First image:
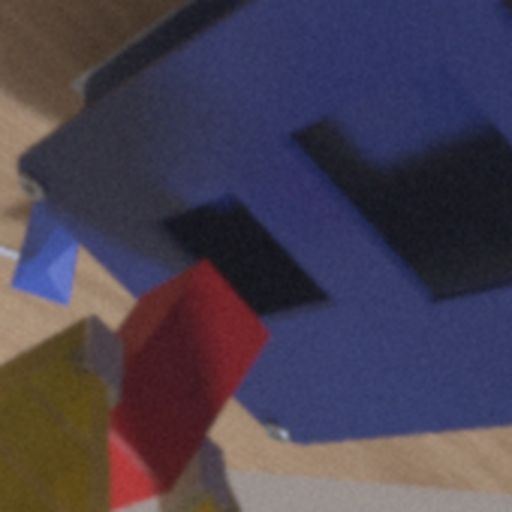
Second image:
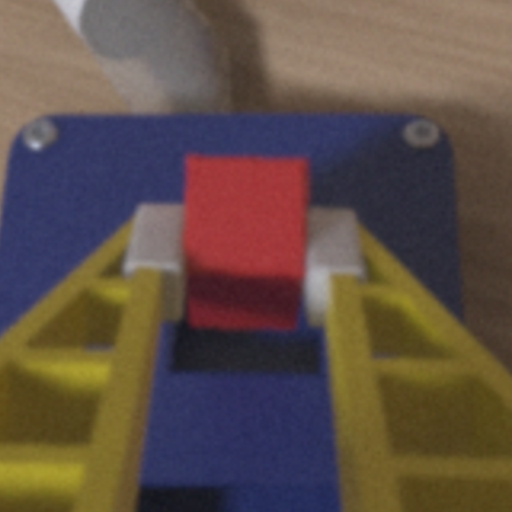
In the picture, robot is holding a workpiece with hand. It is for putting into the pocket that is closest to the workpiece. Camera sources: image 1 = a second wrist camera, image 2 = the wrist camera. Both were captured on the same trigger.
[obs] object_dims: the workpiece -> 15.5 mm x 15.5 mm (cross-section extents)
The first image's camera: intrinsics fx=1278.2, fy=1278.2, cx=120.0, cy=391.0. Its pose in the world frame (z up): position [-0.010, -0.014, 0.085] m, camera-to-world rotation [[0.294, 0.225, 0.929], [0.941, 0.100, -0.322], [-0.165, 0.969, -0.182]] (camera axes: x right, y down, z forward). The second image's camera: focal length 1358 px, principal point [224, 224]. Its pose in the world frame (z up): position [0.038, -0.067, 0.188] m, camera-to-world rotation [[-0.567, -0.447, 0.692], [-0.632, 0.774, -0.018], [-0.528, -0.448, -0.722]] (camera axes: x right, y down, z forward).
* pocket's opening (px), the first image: [239, 263]
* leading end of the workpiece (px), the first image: [207, 311]
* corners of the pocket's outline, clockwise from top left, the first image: [155, 226], [229, 194], [330, 302], [248, 323]
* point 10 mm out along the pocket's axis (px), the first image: [205, 308]
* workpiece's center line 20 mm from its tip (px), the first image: [148, 396]
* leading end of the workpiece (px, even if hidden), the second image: [244, 278]
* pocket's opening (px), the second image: [248, 302]
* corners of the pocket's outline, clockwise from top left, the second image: [179, 238], [321, 239], [321, 370], [171, 368]
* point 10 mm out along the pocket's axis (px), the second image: [245, 272]
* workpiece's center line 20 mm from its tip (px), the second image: [245, 244]
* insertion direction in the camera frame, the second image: [0.06, 0.51, 0.86]
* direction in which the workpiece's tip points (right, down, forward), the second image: [0.01, 0.27, 0.96]
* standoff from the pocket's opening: 10.9 mm
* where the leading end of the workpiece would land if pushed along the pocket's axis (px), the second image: [247, 310]
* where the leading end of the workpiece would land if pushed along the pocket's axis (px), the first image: [244, 261]
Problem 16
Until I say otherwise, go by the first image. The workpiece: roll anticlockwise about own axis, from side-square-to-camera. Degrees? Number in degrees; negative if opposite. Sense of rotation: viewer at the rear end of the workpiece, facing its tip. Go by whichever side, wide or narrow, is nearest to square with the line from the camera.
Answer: -20
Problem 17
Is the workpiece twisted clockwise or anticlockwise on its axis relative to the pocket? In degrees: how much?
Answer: 0°
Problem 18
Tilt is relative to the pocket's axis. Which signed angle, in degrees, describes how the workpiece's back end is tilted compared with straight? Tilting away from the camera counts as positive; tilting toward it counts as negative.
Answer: -15°
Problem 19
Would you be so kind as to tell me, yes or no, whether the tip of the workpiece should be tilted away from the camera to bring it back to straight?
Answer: No
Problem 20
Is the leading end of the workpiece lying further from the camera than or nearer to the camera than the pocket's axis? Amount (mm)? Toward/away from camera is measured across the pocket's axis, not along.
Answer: 1.4 mm nearer
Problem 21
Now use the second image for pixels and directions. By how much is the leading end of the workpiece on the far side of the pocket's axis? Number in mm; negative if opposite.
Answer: -1.5
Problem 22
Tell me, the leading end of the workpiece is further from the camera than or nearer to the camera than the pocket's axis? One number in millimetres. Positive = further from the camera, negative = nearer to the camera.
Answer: -1.5
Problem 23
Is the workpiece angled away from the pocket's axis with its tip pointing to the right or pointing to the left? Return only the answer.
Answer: left
